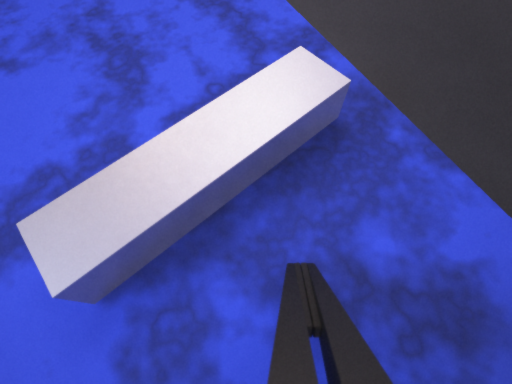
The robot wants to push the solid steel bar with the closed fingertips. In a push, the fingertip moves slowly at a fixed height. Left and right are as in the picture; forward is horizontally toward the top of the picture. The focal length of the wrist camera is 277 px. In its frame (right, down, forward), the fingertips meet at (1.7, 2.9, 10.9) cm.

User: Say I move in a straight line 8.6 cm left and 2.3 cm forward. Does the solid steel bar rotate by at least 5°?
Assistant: Yes
